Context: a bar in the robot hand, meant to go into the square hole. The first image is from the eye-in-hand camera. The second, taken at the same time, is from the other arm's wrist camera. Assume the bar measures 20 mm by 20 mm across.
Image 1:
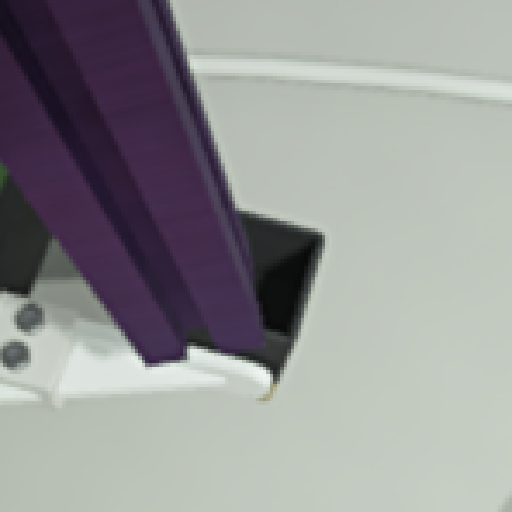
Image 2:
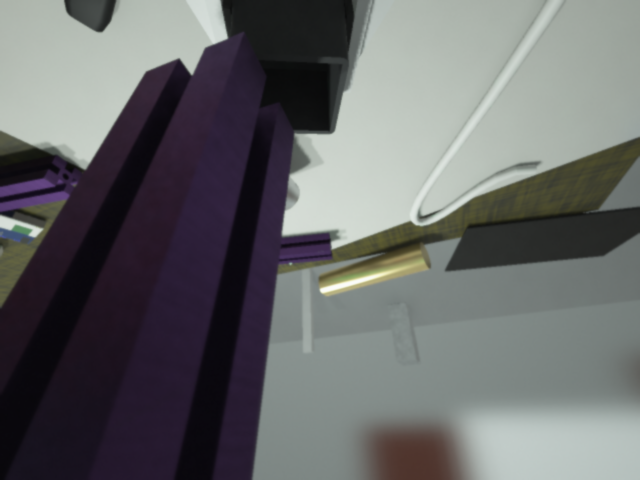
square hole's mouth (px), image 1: (248, 270)
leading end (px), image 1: (197, 303)
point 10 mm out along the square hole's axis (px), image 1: (255, 244)
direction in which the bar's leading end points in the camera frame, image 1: [0.33, 0.37, 0.87]
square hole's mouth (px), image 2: (290, 100)
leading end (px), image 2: (226, 104)
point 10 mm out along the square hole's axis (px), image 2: (290, 138)
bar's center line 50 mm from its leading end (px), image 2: (132, 396)
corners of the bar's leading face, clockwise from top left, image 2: (145, 71), (244, 31), (294, 132), (215, 154)
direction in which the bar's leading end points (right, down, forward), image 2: [0.04, -0.85, 0.52]
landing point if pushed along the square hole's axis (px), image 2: (228, 75)
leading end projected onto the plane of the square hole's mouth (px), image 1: (194, 319)

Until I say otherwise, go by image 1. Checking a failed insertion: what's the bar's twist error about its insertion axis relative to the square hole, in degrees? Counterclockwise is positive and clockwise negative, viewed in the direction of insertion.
24.1°

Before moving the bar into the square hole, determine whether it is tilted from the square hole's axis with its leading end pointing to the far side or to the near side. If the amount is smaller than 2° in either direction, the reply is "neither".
far side

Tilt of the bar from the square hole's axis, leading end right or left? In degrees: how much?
right, 14.2°

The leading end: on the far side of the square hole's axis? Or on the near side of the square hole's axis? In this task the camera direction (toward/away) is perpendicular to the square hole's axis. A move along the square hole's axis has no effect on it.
near side

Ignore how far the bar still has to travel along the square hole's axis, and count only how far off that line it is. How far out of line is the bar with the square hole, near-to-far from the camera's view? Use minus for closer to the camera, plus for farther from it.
-12 mm
